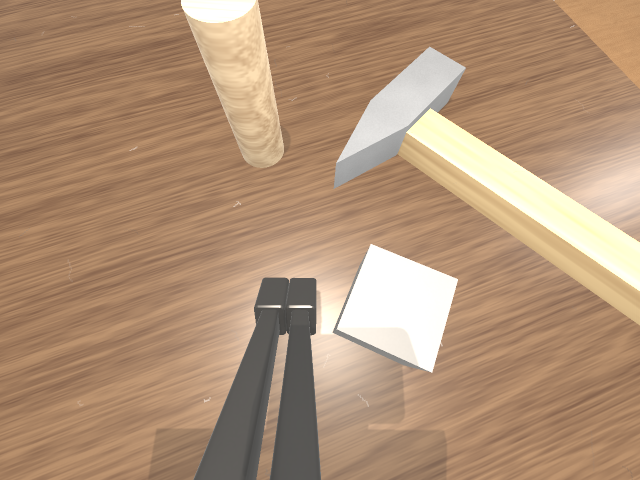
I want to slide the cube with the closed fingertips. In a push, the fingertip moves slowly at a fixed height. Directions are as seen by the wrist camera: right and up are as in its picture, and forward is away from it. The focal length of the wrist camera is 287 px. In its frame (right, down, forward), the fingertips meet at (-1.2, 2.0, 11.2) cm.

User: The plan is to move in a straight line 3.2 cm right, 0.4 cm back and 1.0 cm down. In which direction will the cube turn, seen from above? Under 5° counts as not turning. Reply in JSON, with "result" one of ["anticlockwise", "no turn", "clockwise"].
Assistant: {"result": "anticlockwise"}

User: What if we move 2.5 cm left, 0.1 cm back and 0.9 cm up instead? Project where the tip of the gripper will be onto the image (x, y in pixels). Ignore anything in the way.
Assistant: (224, 269)
